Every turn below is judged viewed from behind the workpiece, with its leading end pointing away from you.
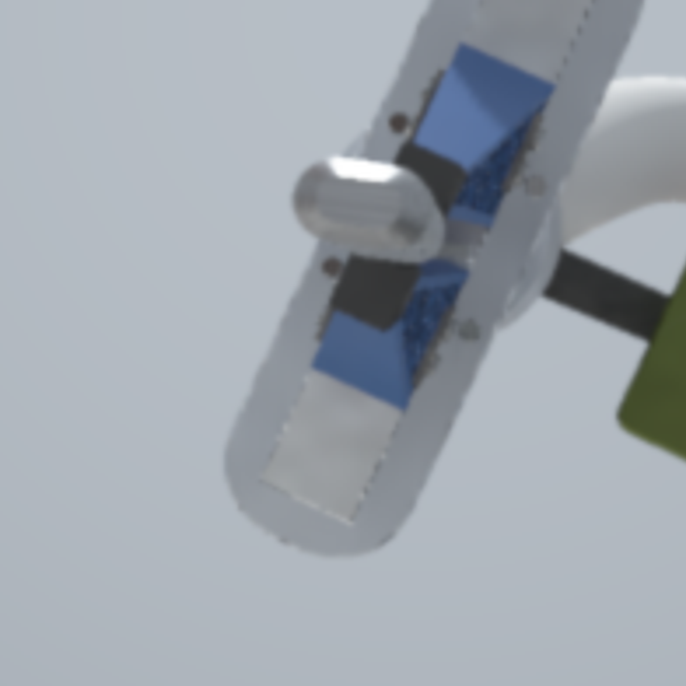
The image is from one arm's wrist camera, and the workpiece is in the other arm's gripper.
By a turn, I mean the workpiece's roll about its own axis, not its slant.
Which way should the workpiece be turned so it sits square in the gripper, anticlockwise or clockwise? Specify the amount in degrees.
17° anticlockwise
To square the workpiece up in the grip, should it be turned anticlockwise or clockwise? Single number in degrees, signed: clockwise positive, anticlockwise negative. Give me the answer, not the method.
-17
